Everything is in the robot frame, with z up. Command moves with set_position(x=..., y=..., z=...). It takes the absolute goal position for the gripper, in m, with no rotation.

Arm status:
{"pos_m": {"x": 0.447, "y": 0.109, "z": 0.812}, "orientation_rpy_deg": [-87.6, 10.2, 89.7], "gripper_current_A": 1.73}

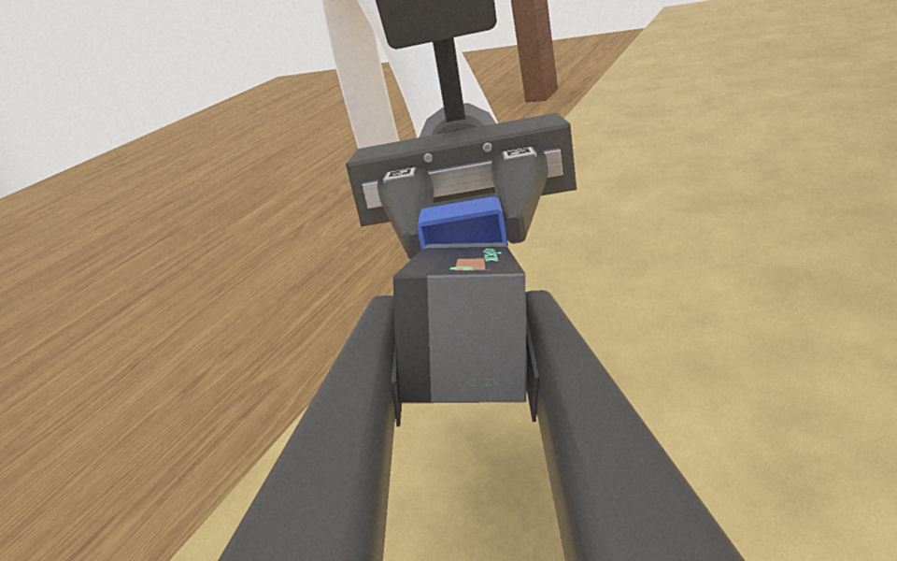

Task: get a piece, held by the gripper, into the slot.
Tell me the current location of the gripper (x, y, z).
{"x": 0.447, "y": 0.109, "z": 0.812}
